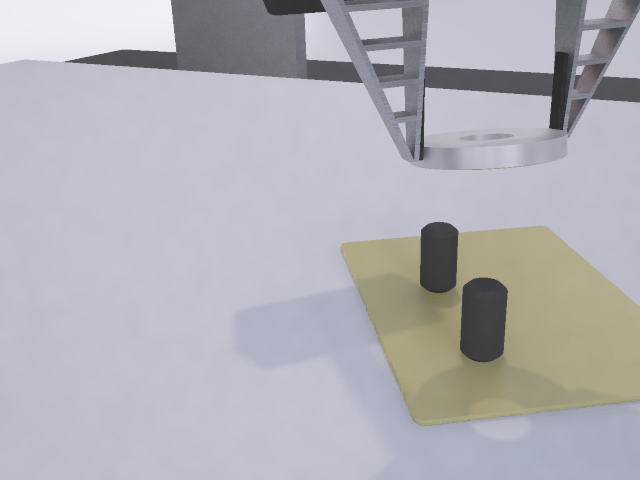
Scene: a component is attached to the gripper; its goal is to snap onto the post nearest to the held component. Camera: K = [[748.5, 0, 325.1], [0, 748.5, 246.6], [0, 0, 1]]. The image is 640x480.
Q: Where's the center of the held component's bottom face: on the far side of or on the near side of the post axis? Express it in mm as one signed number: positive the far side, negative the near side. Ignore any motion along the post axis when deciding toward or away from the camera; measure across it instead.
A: 3

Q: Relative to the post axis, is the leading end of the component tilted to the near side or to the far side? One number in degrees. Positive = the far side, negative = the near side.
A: -8

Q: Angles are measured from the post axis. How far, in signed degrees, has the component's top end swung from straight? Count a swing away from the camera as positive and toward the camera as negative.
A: +8°

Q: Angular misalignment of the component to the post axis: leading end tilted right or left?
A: Right

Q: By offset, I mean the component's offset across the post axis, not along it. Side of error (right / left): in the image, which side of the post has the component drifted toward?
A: Left

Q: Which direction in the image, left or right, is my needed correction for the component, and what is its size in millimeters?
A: Right, 2 mm

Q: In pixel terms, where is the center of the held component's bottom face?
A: (486,157)

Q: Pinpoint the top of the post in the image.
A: (485,284)

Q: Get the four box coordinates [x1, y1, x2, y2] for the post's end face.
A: [468, 277, 502, 291]

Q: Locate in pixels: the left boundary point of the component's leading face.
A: (409,161)

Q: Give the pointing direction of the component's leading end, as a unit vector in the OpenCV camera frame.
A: [0.08, 0.97, 0.24]

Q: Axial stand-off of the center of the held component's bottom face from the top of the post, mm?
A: 46 mm

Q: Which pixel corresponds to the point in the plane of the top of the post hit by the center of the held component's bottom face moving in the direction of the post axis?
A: (480,280)
